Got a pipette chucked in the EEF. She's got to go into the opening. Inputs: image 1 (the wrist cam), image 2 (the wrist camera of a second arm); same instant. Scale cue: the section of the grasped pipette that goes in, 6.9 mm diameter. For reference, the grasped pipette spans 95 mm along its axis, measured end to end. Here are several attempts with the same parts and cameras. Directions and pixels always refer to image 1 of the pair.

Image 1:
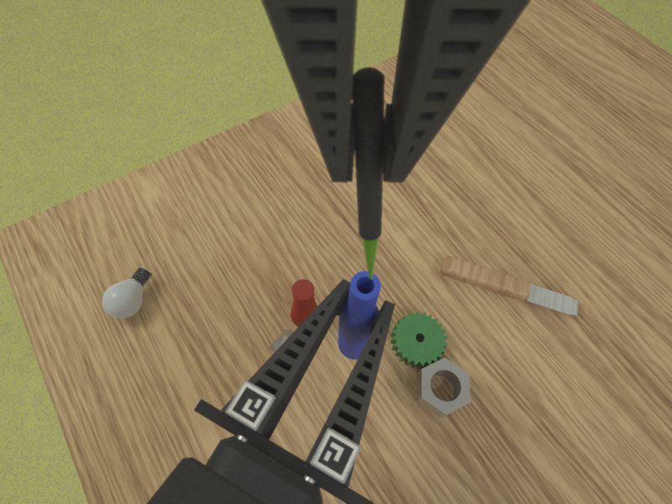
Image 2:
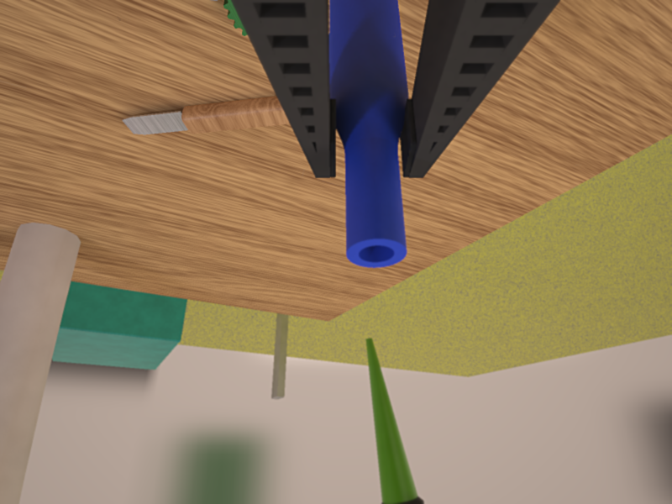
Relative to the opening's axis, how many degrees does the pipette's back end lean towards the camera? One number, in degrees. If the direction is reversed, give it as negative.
-11
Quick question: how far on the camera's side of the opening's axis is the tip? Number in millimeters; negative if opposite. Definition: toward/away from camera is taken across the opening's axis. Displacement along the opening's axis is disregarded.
5
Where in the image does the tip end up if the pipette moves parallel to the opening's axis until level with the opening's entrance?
(367, 295)
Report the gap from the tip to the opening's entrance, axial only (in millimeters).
23

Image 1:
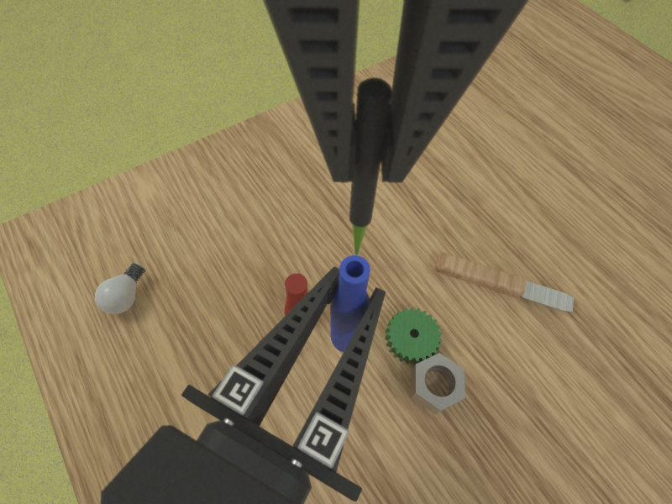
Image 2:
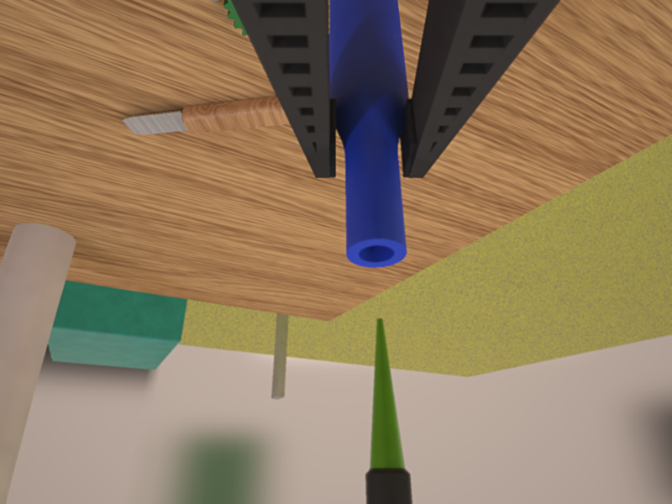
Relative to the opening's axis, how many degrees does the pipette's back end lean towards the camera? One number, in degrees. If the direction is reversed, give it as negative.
0
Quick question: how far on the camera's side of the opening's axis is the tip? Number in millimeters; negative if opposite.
0
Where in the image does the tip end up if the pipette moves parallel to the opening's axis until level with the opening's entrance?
(354, 269)
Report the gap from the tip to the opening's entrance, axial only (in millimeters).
17
